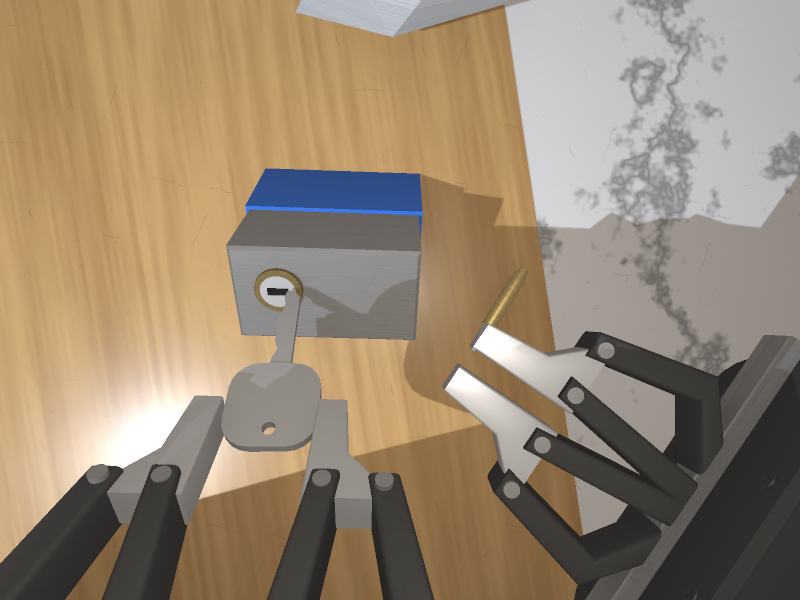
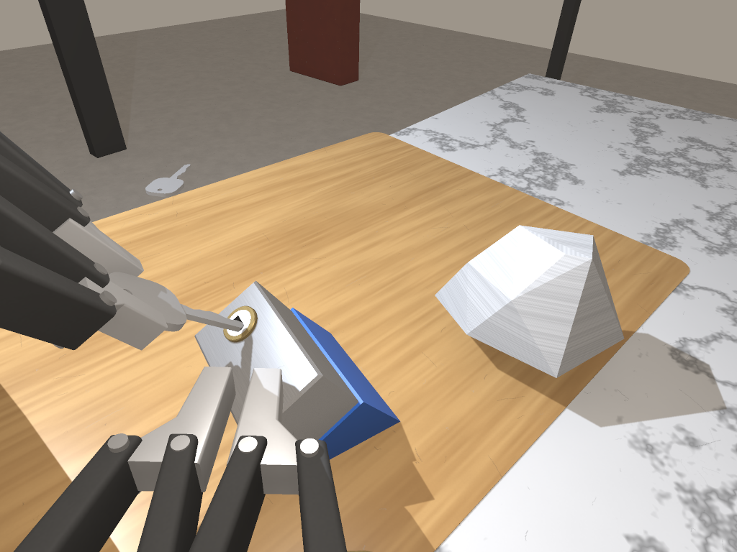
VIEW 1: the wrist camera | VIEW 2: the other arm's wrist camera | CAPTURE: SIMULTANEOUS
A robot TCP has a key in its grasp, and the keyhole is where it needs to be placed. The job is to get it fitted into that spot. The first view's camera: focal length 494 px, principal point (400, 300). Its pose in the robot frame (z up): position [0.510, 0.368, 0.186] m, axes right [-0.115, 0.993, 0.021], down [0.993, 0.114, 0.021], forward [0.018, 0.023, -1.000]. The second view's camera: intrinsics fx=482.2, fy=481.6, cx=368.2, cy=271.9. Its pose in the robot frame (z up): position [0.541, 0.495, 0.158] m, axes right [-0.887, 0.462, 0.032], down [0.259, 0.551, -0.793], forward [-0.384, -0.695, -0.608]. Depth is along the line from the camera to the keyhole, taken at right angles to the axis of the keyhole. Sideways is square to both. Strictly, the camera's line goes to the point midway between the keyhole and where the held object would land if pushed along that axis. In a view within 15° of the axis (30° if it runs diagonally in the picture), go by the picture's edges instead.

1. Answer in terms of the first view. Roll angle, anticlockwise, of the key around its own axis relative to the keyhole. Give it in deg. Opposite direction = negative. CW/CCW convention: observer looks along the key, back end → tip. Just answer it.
0

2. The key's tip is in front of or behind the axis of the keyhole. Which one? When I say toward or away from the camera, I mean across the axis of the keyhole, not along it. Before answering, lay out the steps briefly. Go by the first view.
The first view: tip at (291, 292), keyhole at (278, 291)
The second view: tip at (241, 326), keyhole at (238, 322)
Let g be the gap along the axis, d the offset away from the first view's camera, and s the offset to the right in the first view
s ≈ 4.5 mm
In the first view it looks -1.4 mm out along the axis: 0.57 g + 0.82 d - 0.02 s = -1.4
In the second view it looks 0.4 mm across the axis (down is positive): 0.79 d + 0.61 s = 0.4
Solving: g = 2.0 mm, d = -3.0 mm
Final answer: in front

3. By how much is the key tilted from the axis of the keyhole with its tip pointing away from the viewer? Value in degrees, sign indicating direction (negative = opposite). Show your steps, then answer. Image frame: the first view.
Tip at (291, 292)
50 mm back along its center line: (271, 418)
If it were straight, that would be at (258, 388)
The difference has a component of 31.1 px away from the viewer
At about 2.5 px/mm, that's 31.1 / 2.5 = 12.4 mm
Its back end leans asin(12.4 / 50) = 14° that way, so its tip points toward the viewer
Final answer: -14
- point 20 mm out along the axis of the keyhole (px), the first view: (265, 323)
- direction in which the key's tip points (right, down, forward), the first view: [-0.02, -0.76, 0.65]
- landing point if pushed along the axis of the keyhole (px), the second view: (244, 328)
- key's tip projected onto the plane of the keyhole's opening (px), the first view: (292, 289)

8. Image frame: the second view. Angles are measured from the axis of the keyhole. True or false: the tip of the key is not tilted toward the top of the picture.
False

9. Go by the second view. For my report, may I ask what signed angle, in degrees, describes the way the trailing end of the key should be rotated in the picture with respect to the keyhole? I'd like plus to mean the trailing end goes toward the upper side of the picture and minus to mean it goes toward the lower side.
+16°
